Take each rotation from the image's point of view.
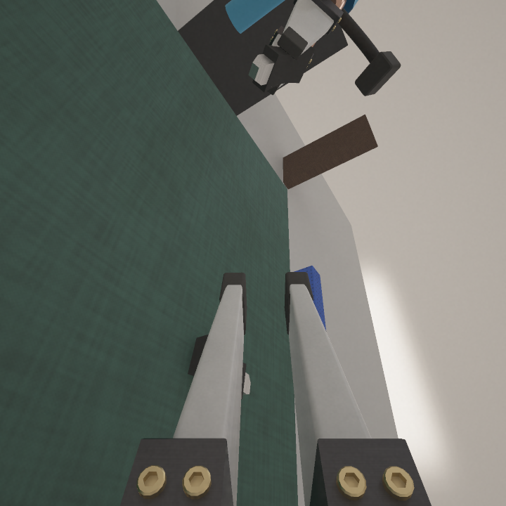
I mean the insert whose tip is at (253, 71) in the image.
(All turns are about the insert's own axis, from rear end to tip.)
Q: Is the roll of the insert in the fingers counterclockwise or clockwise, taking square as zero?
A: counterclockwise
